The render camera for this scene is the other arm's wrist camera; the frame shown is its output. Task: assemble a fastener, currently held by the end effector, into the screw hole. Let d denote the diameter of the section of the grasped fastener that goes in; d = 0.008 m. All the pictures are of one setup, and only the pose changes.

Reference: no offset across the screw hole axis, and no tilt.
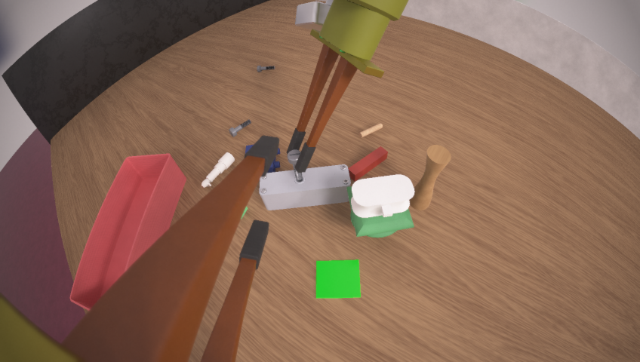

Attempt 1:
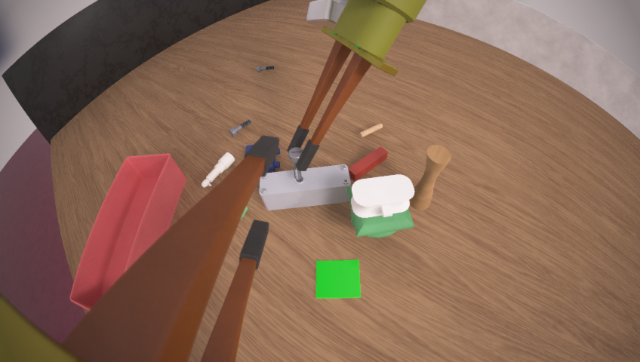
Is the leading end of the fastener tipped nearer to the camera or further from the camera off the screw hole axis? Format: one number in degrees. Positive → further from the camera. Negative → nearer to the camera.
-1
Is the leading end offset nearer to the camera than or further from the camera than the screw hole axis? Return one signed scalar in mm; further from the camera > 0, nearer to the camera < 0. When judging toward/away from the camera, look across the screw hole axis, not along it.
-5.3
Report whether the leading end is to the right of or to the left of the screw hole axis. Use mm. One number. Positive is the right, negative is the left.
-1.2
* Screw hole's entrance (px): [299, 179]
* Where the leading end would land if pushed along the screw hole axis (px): [299, 183]

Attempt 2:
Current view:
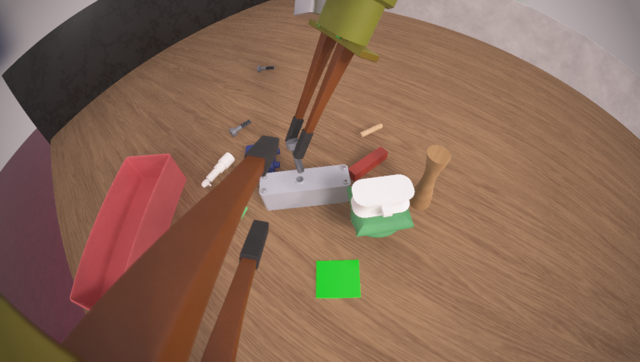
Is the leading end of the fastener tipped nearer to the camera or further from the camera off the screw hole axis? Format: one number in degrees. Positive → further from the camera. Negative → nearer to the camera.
-19
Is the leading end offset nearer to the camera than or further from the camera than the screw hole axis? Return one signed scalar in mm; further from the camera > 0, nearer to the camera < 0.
0.6
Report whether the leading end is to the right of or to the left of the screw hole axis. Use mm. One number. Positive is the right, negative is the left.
3.5
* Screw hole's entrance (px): [299, 179]
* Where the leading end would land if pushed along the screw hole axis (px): [302, 178]
